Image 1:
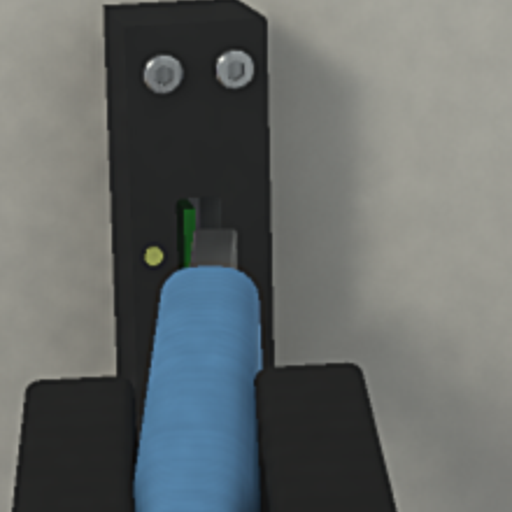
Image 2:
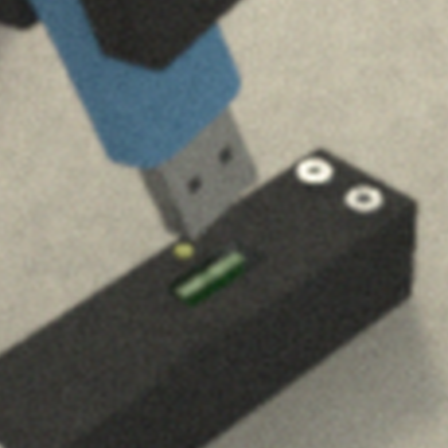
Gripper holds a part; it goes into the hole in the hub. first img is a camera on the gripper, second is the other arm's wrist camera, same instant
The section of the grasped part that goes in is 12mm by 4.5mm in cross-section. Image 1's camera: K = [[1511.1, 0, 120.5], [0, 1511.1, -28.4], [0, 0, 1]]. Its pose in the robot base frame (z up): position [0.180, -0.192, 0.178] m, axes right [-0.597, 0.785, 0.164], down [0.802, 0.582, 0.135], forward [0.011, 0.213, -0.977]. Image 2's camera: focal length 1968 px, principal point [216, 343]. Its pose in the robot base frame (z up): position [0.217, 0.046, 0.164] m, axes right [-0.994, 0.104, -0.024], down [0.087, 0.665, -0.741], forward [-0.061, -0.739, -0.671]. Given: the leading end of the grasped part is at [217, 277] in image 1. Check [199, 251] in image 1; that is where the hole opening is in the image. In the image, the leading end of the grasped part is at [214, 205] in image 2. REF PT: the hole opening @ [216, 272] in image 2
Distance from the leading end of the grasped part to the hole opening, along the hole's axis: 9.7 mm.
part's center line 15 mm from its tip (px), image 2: [166, 100]
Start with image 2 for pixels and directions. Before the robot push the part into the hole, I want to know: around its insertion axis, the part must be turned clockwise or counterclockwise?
Clockwise
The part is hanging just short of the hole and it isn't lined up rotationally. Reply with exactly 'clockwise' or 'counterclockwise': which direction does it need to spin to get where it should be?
clockwise
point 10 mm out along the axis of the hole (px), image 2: [213, 205]
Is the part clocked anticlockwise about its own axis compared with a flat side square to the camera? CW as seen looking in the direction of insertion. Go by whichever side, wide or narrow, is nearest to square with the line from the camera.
yes
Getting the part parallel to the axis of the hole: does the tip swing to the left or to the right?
left
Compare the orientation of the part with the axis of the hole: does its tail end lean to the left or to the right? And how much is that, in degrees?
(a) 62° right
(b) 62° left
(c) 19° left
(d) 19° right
c
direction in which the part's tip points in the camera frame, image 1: [0.10, -0.33, 0.94]
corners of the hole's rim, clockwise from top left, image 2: [161, 288], [238, 237], [269, 256], [193, 308]
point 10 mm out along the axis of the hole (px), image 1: [219, 280]
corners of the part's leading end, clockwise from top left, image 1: [193, 228], [235, 228], [240, 326], [199, 326]
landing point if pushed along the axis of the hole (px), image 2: [216, 270]
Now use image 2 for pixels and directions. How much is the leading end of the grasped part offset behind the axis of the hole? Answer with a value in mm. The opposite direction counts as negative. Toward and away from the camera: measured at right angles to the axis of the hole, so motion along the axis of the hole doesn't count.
0.3
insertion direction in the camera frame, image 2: [0.02, 0.74, 0.67]
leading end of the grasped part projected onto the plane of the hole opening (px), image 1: [198, 249]
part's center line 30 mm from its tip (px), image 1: [203, 453]
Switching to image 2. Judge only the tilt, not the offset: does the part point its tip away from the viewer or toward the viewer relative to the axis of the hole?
toward
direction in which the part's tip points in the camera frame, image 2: [0.35, 0.73, 0.59]
